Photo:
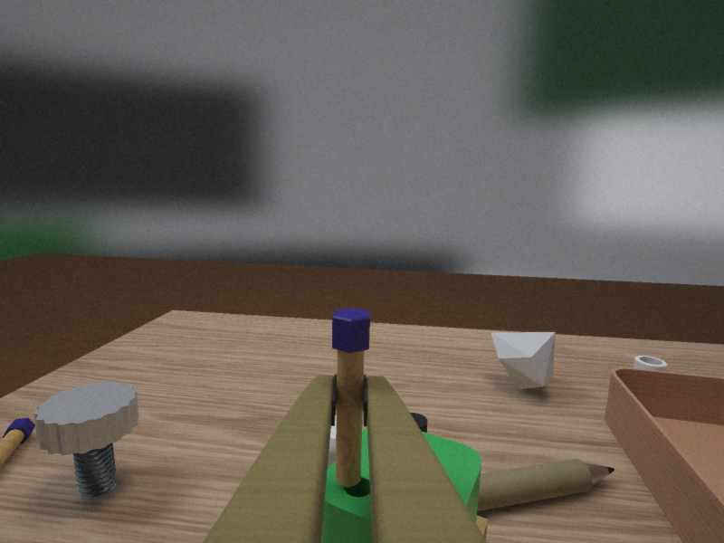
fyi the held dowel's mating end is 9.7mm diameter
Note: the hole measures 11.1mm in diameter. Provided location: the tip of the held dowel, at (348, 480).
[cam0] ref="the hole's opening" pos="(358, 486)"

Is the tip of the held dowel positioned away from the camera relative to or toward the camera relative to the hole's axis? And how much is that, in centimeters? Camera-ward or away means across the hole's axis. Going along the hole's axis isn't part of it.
0.12 cm away

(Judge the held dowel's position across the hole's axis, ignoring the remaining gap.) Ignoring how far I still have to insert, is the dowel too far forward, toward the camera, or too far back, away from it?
It's too far back.

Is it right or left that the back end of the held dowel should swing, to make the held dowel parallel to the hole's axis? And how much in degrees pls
0°

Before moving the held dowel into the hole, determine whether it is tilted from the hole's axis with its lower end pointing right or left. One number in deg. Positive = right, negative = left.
0
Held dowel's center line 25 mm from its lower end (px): (349, 421)
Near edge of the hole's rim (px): (358, 497)
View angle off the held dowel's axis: 52°
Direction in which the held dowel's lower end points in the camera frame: [-0.03, 0.98, 0.20]
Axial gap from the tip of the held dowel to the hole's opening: 0.15 cm
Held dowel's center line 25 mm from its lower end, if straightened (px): (349, 421)
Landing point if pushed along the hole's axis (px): (347, 484)
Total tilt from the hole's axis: 0°
